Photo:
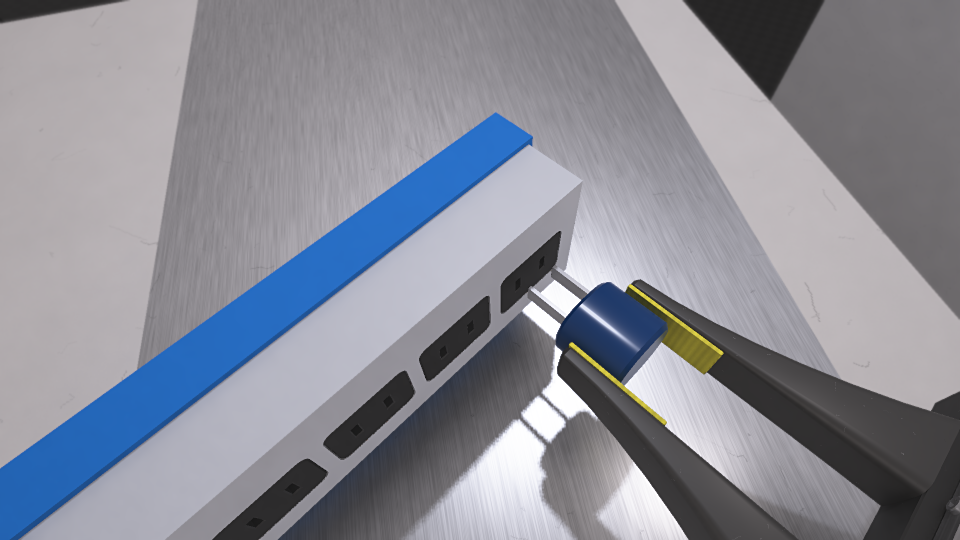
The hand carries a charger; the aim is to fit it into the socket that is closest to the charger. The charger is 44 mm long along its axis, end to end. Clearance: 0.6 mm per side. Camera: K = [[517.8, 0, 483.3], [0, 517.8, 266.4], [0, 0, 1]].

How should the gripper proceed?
Roll the charger 3 deg anticlockwise, as seen from its back end. Then slide it straight in.
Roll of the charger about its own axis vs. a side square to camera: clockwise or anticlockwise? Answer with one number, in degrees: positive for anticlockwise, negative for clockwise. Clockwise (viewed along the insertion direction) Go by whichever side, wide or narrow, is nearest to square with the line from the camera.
-29
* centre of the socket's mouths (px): (530, 273)
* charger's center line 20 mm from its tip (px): (584, 314)
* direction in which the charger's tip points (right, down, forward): [-0.70, -0.57, 0.42]
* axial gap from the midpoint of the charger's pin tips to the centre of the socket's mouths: 4.6 mm
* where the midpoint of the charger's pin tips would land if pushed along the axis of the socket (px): (531, 272)
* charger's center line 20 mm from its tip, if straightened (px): (584, 315)
